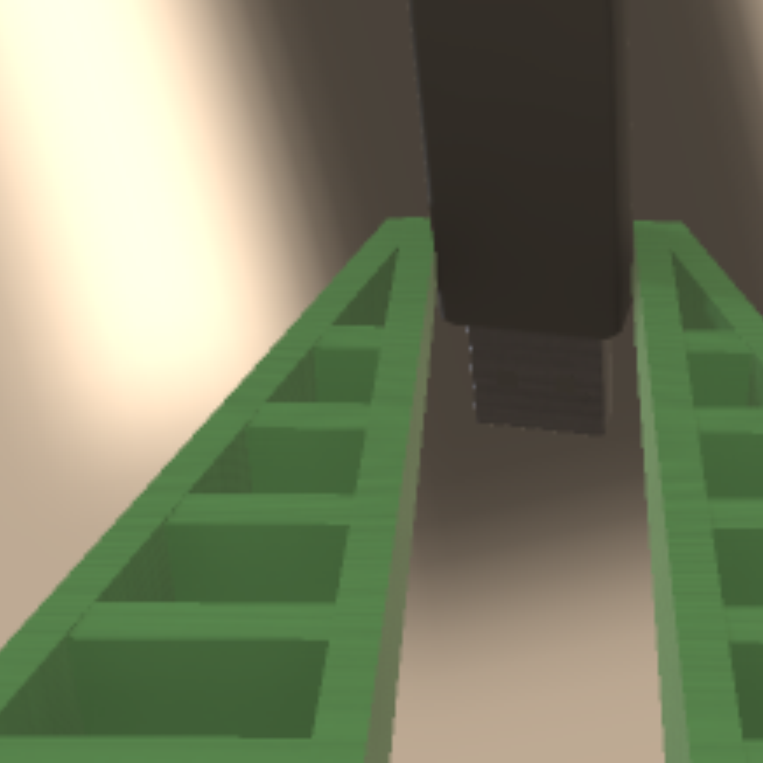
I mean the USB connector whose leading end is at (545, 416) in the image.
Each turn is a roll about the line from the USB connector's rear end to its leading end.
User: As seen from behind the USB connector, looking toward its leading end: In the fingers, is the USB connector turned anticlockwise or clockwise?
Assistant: Clockwise
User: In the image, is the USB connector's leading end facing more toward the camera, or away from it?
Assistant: Away
